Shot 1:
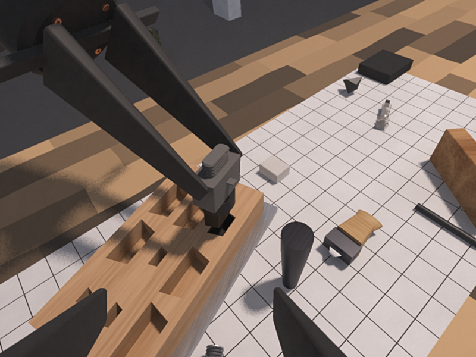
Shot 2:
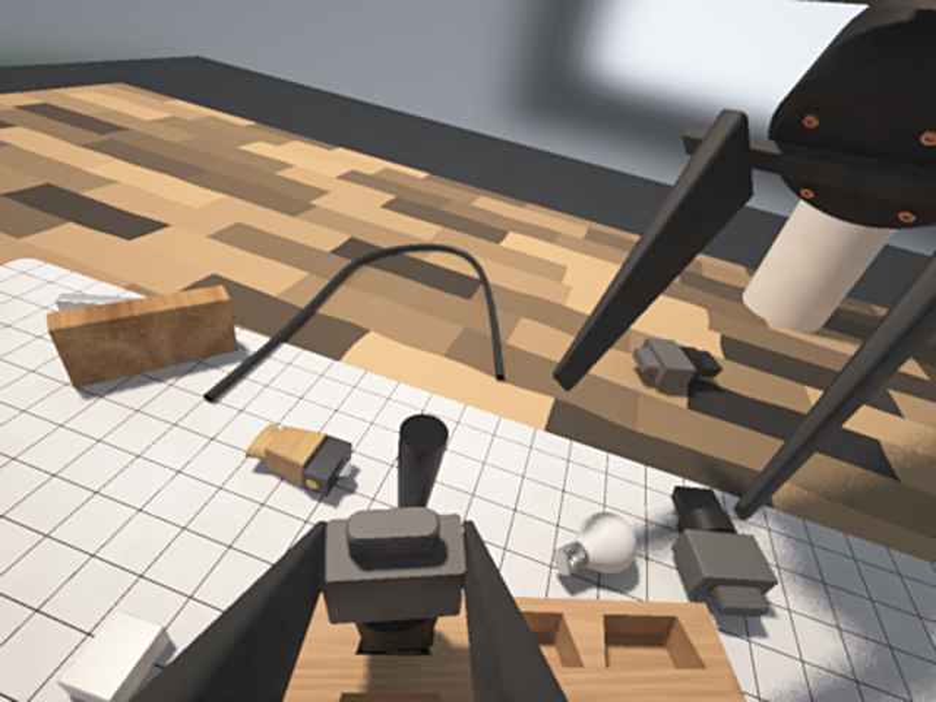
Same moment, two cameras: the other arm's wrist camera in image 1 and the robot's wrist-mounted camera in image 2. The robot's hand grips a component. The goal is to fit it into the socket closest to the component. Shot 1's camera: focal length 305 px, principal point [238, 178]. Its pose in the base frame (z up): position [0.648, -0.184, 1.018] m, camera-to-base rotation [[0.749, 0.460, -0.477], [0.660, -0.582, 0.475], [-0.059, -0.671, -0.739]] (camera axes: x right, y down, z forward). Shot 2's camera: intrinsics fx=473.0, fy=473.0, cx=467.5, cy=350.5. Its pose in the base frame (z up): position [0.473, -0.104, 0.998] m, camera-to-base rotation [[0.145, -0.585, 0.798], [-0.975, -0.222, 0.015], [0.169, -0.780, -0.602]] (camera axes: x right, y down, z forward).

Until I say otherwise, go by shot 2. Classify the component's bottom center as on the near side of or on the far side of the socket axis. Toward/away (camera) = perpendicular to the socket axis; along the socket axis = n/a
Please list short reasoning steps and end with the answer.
Shot 2: bottom at [398, 632], socket at [395, 634]
Shot 1: bottom at [218, 217], socket at [222, 223]
Let g be the gap along the axis, d the offset away from shot 2's camera, and s the offset to the right in shot 2
s ≈ 1.1 mm
In shot 2 it looks 0.7 mm out along the axis: 0.36 g + 0.93 d - 0.01 s = 0.7
In shot 1 it looks 4.7 mm out along the axis: 0.56 g - 0.61 d - 0.56 s = 4.7
Solving: g = 7.3 mm, d = -2.0 mm
Final answer: Near side
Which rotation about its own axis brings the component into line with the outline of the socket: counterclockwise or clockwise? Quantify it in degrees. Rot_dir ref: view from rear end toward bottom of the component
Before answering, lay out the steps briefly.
Across its bottom, its midline runs from [366, 635] to [430, 630]
Matched to the socket, that would run from [367, 633] to [430, 632]
So it's rolled about 3° counterclockwise
Final answer: Clockwise, 3 degrees
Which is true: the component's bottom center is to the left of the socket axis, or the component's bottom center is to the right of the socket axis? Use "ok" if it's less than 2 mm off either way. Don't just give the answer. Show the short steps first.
Bottom at [398, 632], socket at [395, 634]
Gap along the axis ≈ 7.3 mm
Pushed straight in, it lands at [397, 641]
Its miss has a component of 3.2 px right
Scale that way ≈ 2.92 px/mm
Offset = 3.2 / 2.92 = 1.1 mm
Final answer: ok
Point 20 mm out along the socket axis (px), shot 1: [219, 208]
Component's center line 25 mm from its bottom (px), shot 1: [217, 195]
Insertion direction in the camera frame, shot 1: [0.06, 0.67, 0.74]
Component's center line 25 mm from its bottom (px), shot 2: [396, 595]
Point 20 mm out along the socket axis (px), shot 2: [399, 608]
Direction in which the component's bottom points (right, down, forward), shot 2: [-0.06, 0.80, 0.60]
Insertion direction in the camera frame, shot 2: [-0.17, 0.78, 0.60]
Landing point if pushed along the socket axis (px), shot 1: [219, 223]
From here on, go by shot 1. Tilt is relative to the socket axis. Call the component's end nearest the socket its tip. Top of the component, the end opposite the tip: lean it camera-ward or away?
Camera-ward
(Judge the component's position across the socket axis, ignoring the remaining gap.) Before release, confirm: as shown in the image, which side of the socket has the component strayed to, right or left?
Left
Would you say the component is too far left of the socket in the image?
Yes
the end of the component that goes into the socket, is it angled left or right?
left
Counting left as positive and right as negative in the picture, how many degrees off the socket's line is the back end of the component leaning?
-5°
